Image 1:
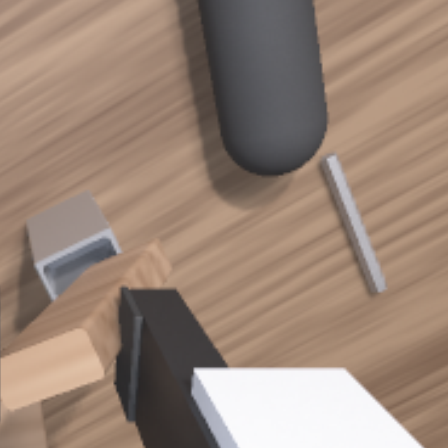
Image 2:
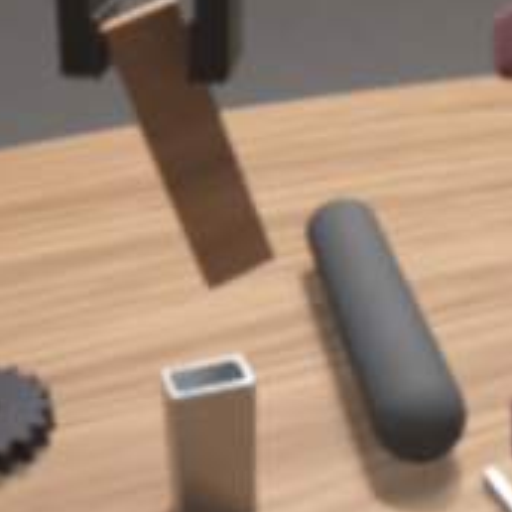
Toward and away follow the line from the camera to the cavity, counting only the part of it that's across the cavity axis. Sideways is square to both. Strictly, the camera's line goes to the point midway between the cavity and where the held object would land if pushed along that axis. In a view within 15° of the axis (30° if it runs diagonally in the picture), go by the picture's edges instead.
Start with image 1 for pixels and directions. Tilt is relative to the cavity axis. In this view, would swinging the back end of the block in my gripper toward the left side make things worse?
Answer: Yes
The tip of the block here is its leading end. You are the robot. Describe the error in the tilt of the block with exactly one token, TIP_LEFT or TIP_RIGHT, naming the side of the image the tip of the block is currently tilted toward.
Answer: TIP_RIGHT
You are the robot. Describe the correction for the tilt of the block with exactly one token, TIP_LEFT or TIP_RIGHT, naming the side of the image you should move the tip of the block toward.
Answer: TIP_LEFT
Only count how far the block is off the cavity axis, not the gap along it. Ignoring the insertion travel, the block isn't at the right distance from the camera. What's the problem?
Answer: It's too close to the camera.
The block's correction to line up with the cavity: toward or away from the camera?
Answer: Away
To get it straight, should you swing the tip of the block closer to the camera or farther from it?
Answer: closer
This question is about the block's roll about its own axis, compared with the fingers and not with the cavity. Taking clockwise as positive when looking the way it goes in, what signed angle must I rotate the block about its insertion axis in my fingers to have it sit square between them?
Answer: 27.6°
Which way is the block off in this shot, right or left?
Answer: It's off to the right.
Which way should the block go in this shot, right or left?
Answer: It should go left.
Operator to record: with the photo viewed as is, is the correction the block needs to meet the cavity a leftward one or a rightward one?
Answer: Leftward
